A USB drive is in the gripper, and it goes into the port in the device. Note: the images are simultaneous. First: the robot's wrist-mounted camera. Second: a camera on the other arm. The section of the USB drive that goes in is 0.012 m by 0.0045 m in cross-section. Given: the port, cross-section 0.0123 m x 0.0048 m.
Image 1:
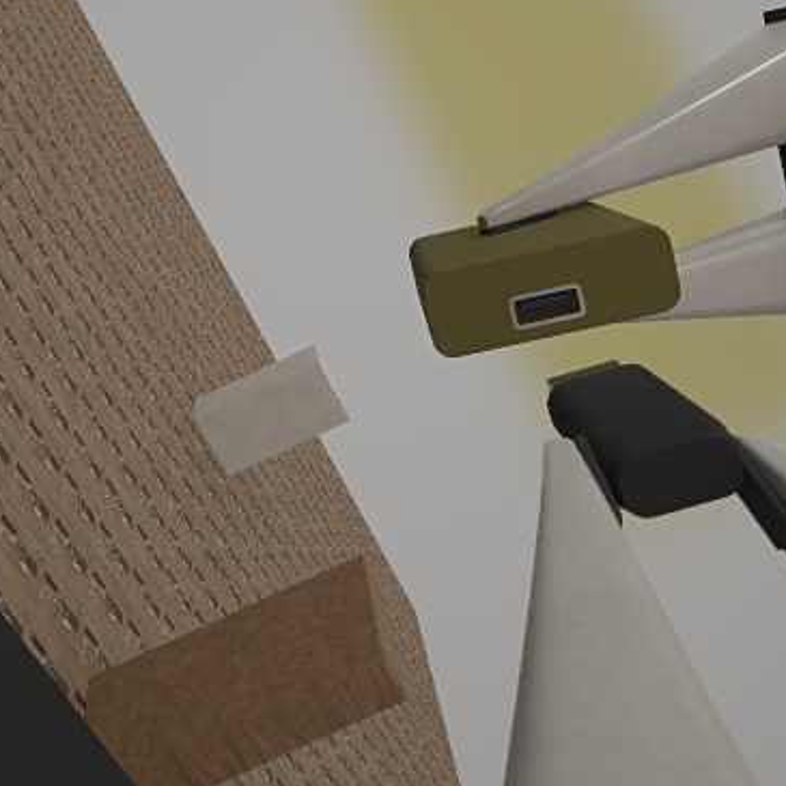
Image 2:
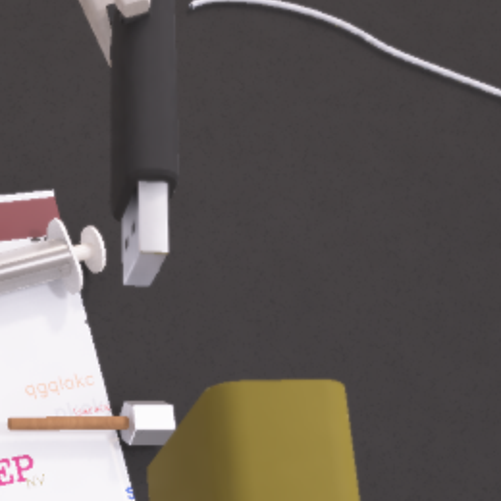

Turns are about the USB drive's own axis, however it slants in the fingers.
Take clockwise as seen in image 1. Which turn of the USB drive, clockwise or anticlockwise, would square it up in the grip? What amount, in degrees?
clockwise, 15°

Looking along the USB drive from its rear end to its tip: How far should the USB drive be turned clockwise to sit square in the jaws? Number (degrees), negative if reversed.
15

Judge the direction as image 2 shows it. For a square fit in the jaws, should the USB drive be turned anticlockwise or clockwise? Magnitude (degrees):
anticlockwise, 15°

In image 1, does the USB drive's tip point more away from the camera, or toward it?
away

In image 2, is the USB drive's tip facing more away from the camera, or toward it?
toward

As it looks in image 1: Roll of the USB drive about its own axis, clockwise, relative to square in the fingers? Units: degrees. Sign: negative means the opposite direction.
-15
